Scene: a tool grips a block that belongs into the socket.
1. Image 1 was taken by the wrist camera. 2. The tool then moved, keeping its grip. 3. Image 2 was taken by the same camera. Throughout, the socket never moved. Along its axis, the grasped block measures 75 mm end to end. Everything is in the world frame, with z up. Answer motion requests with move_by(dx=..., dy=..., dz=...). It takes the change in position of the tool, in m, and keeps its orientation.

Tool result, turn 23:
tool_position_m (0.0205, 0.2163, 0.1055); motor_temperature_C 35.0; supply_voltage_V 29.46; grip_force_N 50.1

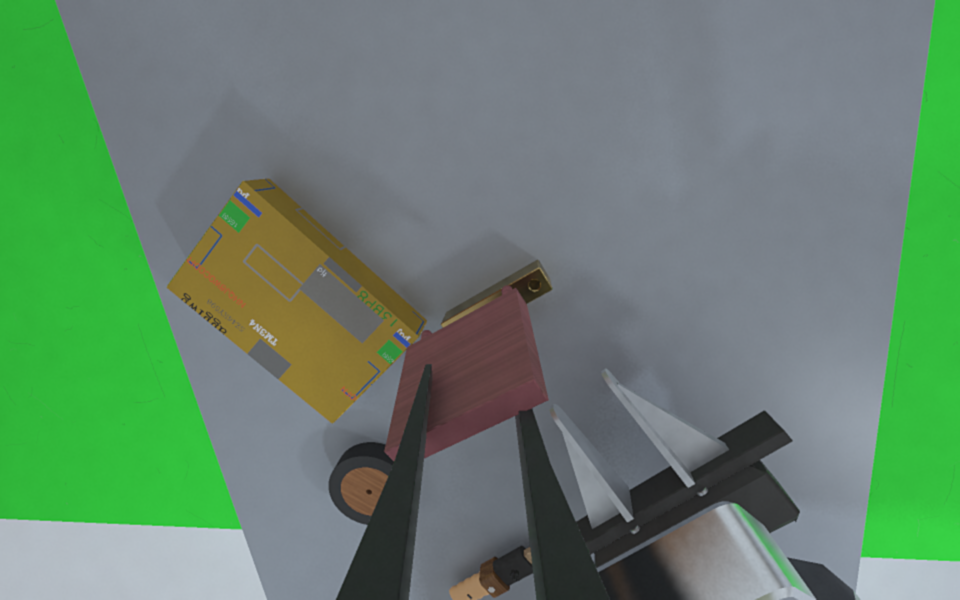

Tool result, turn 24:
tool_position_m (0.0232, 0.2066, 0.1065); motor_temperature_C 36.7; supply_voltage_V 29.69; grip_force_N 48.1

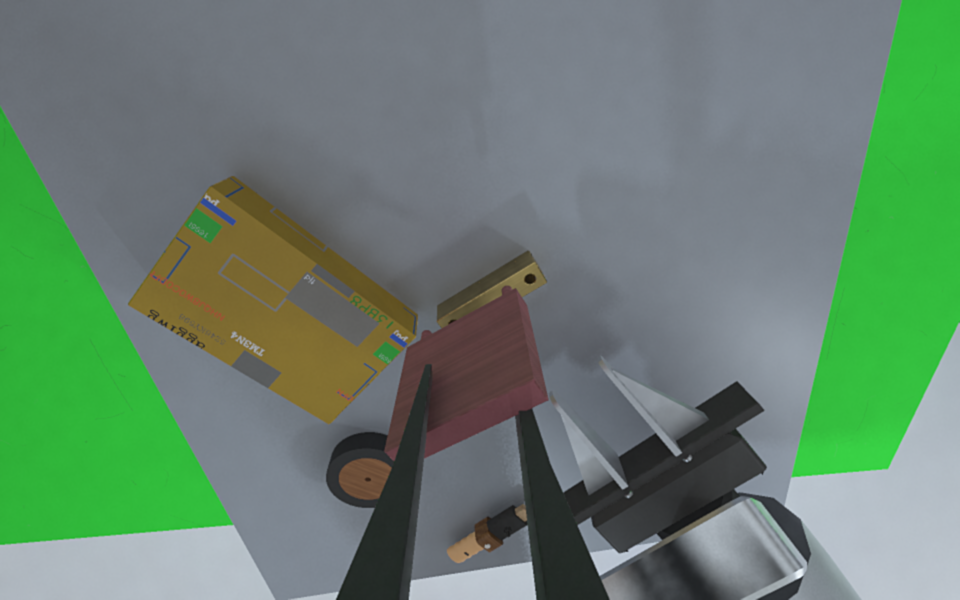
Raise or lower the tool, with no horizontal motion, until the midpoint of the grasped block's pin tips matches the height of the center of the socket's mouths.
move_by(dx=0.0000, dy=0.0000, dz=-0.0118)

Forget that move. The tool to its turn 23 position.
move_by(dx=-0.0027, dy=0.0097, dz=-0.0010)
